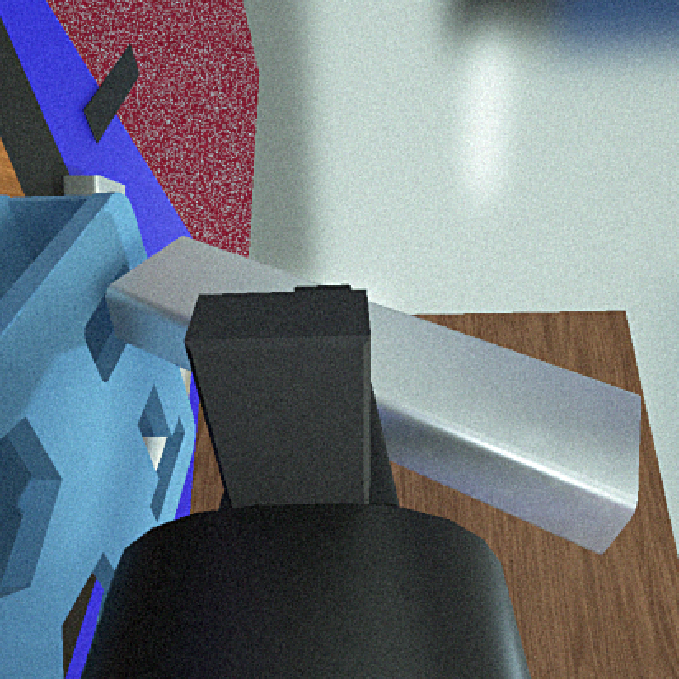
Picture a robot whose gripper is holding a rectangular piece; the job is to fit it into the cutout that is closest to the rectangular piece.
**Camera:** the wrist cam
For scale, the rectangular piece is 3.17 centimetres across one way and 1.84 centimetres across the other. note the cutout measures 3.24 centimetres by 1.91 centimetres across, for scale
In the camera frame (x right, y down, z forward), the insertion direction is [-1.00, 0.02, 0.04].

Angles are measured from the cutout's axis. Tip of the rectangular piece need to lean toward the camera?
Yes

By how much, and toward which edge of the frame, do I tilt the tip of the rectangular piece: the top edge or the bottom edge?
20° toward the bottom edge

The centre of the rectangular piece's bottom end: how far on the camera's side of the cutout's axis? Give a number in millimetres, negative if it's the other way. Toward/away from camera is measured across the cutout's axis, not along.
-1
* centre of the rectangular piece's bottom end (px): (153, 286)
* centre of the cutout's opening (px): (116, 320)
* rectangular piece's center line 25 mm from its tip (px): (228, 315)
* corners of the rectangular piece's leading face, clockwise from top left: (103, 289), (186, 232), (193, 283), (117, 344)
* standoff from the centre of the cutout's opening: 10 mm
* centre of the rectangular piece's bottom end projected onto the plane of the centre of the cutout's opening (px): (117, 286)
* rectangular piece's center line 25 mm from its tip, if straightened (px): (243, 284)
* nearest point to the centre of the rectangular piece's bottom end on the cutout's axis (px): (152, 319)
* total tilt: 26°
